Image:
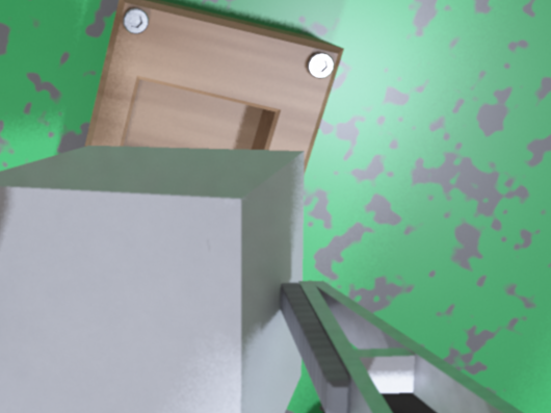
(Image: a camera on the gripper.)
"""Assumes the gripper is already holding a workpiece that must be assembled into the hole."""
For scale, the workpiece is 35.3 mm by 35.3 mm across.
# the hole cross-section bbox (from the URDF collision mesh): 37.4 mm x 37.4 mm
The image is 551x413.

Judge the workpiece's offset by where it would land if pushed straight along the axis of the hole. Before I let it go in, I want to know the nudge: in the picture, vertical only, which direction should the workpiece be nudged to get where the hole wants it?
Down
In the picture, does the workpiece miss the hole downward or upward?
It misses upward in the picture.
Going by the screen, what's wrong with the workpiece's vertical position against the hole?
It's high
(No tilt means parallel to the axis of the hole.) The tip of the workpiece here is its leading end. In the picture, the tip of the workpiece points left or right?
right
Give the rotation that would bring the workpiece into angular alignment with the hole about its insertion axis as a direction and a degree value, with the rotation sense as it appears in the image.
clockwise 16 deg
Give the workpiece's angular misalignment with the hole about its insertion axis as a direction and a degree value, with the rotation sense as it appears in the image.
anticlockwise 16 deg
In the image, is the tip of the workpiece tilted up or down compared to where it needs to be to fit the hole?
down
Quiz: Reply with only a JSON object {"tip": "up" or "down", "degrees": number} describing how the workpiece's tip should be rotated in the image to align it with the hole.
{"tip": "up", "degrees": 5}
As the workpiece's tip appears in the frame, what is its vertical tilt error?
Tip tilted down
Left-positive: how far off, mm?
6.8 mm
